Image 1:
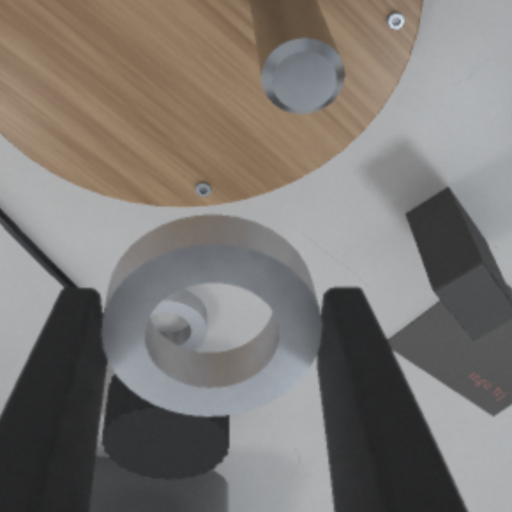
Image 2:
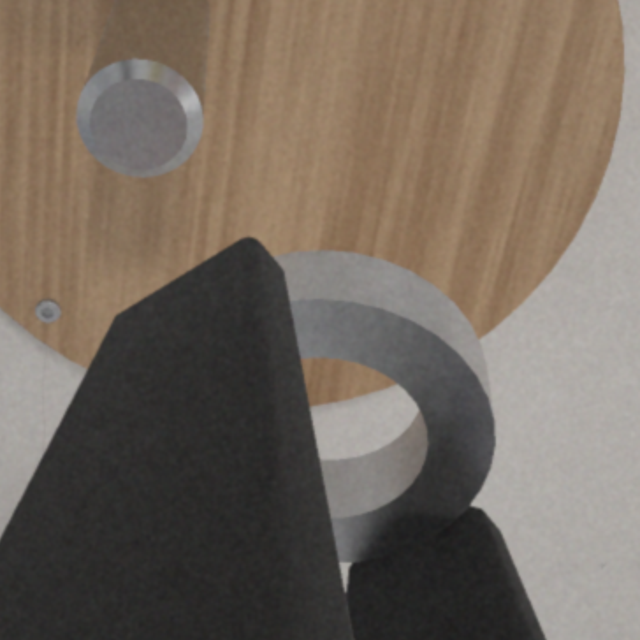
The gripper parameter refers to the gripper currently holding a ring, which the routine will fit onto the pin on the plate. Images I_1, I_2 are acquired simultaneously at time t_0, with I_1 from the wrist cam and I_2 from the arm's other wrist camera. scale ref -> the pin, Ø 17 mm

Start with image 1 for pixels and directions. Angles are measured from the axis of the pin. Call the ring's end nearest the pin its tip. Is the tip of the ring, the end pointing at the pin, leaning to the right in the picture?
No
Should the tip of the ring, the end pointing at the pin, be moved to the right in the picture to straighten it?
Yes
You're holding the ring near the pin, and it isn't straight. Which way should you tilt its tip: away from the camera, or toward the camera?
toward
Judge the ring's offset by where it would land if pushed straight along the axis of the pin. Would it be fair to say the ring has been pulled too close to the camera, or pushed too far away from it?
pushed
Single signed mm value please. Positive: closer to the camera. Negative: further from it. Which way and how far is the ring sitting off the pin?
-10
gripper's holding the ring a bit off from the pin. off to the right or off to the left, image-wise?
to the left
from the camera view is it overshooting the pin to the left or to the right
to the left
